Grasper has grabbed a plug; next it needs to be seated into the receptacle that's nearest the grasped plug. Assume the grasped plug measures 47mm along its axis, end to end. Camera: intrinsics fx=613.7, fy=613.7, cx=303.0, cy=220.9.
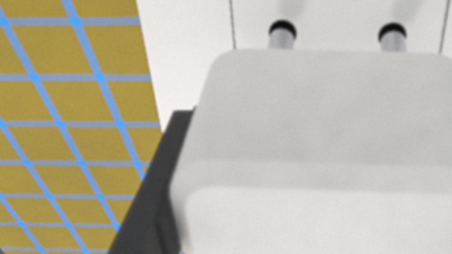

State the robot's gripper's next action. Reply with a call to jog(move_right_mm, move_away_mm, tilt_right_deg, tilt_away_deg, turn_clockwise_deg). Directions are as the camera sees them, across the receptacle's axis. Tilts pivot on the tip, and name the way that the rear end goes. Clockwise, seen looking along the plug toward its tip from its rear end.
jog(0.0, 0.0, 0, 0, 0)
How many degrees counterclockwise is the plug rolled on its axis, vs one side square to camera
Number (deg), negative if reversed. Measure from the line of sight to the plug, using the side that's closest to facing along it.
-0.4
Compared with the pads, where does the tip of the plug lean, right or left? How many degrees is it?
Left, 0.3°
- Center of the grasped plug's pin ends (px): (337, 41)
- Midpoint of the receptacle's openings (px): (337, 34)
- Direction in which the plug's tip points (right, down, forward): [0.05, -0.69, 0.72]
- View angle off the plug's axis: 27.5°
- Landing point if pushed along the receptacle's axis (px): (337, 34)
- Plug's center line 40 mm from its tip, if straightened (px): (330, 195)
